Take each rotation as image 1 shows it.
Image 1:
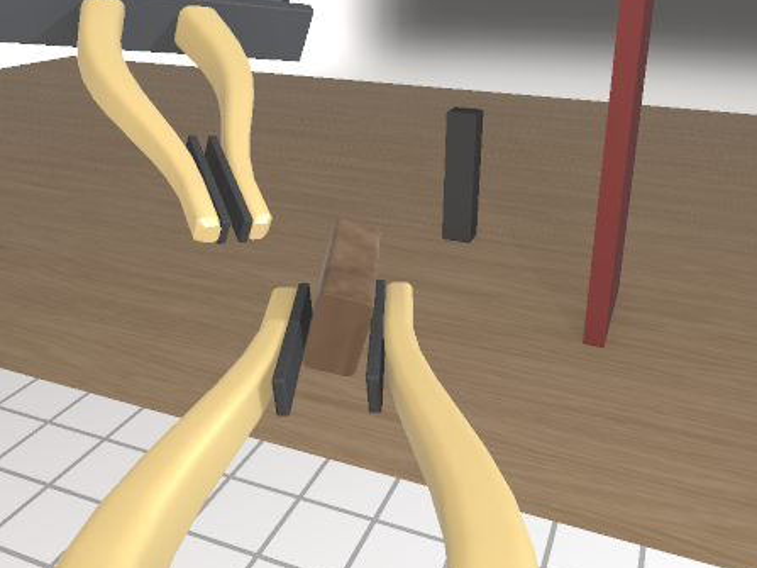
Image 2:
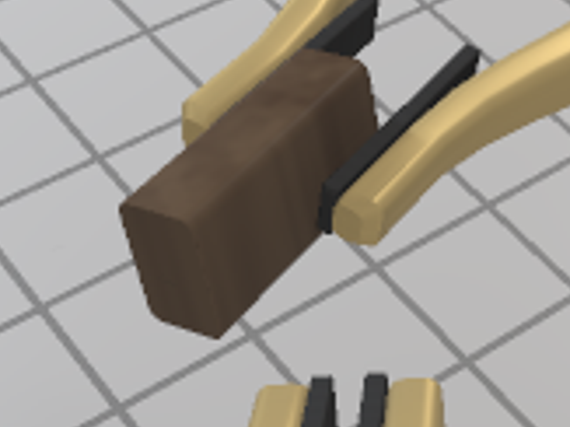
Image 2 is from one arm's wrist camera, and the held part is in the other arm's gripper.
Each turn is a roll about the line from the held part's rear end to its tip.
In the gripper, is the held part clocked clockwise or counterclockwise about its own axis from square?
clockwise

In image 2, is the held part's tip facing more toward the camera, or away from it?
toward

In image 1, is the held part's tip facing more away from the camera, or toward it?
away
